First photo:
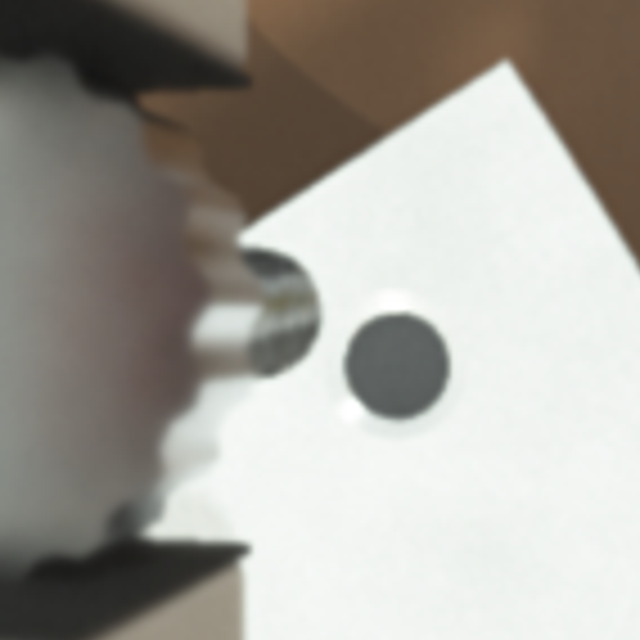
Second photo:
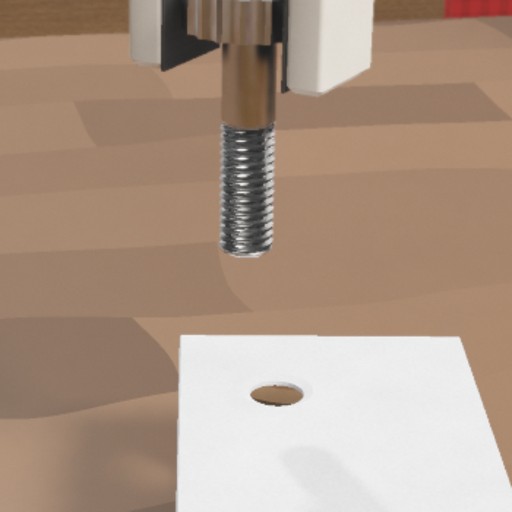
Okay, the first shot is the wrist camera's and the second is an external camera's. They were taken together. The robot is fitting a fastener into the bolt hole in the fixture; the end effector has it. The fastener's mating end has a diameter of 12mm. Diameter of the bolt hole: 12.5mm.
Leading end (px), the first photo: (261, 314)
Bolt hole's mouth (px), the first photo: (394, 366)
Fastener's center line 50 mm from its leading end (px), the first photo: (21, 313)
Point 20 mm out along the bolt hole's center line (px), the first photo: (356, 372)
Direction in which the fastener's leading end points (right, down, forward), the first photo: [0.33, 0.00, 0.95]
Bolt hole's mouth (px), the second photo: (276, 389)
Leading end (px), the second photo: (245, 248)
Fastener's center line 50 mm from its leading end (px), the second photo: (250, 26)
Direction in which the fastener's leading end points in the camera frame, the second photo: [0.00, 0.93, 0.36]
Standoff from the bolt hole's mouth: 0.0355 m
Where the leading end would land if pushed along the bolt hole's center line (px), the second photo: (243, 392)
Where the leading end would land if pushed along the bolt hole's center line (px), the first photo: (348, 314)
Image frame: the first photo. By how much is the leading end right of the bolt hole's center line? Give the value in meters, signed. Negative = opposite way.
-0.0054
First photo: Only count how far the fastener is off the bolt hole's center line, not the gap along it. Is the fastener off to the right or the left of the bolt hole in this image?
The left
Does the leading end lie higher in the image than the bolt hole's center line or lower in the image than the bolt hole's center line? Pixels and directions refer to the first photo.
Higher
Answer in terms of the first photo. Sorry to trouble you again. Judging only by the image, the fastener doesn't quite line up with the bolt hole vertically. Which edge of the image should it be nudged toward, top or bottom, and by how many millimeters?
Bottom, 5.8 mm
